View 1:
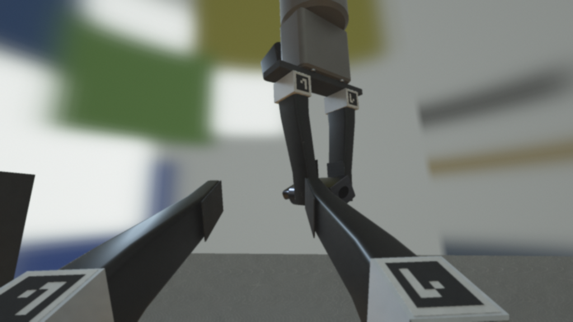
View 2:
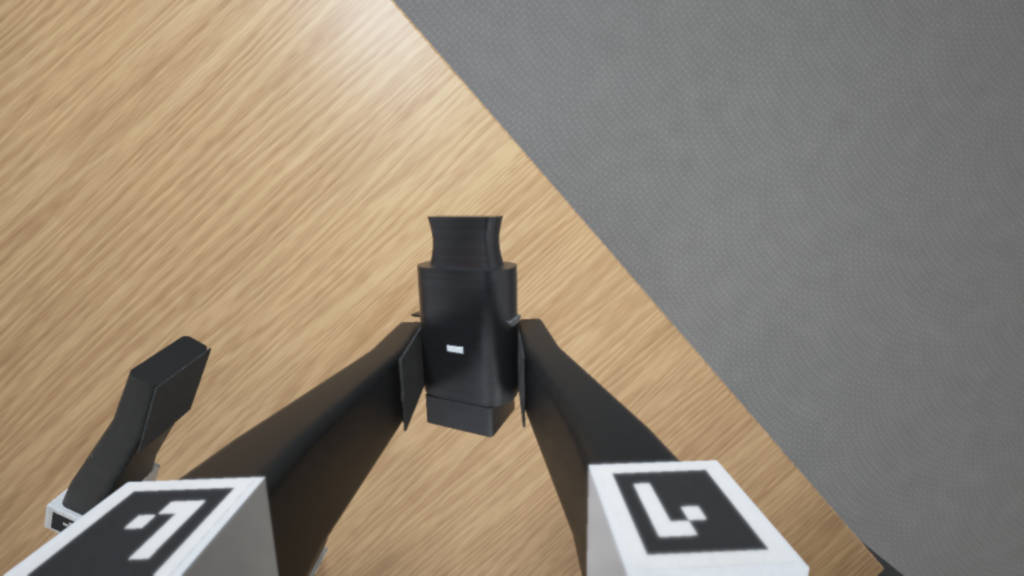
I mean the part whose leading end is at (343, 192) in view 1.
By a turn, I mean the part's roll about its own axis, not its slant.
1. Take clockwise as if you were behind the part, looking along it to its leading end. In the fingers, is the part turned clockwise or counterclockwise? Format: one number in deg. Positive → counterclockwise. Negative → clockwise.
-25
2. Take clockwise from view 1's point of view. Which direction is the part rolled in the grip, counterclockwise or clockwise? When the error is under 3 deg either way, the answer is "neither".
Counterclockwise
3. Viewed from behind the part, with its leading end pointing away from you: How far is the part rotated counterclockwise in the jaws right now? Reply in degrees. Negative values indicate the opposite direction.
-25
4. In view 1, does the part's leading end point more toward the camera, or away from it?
Toward
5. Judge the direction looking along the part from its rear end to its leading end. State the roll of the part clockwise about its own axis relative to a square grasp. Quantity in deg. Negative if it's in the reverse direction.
25
